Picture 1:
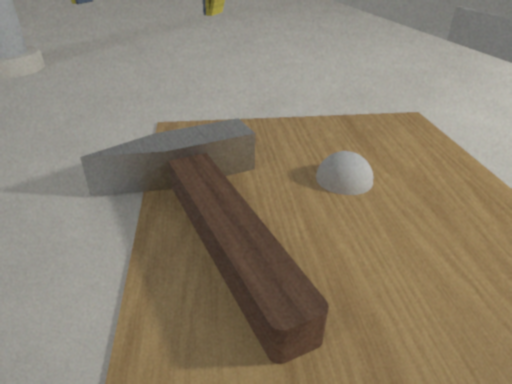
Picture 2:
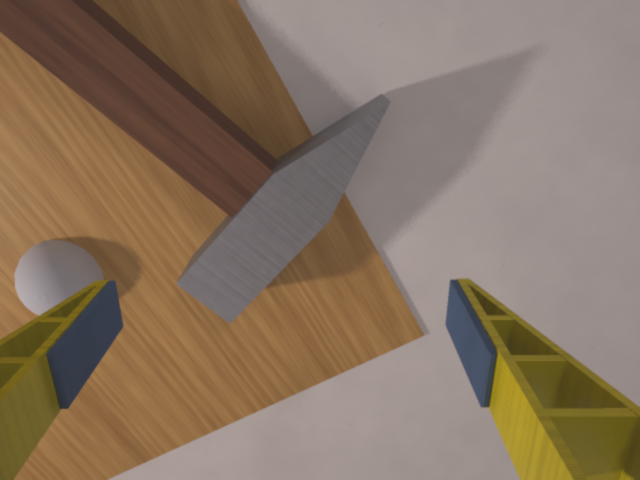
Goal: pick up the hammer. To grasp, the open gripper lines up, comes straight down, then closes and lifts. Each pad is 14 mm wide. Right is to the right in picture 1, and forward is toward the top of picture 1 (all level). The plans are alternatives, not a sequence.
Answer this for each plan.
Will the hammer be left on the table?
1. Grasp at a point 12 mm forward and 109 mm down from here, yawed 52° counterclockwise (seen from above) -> Yes
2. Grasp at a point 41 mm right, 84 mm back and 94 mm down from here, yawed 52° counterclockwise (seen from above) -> Yes
